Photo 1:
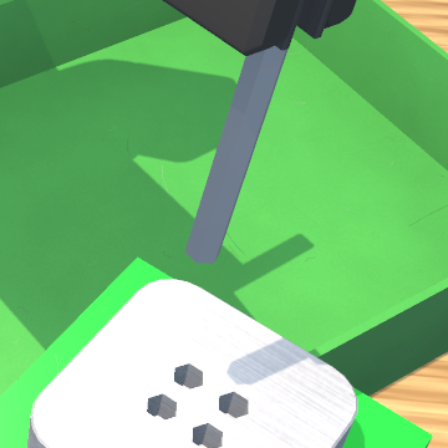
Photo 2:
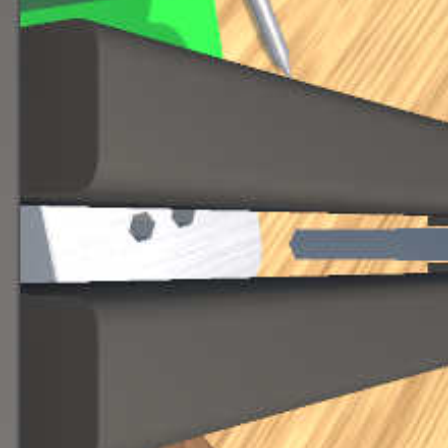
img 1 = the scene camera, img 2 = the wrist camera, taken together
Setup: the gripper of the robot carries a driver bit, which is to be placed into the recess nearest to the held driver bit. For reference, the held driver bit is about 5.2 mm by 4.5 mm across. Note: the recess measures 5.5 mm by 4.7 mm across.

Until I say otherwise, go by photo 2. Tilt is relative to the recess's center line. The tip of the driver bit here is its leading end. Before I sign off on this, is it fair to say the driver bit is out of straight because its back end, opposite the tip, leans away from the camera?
No
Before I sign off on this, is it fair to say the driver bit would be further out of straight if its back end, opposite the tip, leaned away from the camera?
No
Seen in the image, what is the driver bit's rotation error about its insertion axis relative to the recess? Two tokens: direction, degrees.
clockwise 16.8
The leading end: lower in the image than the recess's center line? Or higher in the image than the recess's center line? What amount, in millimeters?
1.1 mm higher
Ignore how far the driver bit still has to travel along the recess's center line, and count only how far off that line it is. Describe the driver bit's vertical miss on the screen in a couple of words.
Too far up
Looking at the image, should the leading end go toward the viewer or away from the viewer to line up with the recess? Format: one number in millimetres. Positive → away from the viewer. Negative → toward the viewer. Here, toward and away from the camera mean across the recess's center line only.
0.5
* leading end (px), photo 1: (201, 253)
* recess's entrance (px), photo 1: (161, 407)
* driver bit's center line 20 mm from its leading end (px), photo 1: (235, 148)
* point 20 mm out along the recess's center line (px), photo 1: (180, 331)
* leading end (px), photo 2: (300, 244)
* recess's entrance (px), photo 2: (142, 226)
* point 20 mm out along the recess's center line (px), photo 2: (224, 239)
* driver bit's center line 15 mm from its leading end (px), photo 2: (374, 244)
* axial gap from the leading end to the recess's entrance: 37.0 mm
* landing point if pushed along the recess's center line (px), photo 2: (140, 220)
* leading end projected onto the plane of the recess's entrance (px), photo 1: (165, 402)
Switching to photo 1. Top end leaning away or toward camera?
away
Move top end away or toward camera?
toward
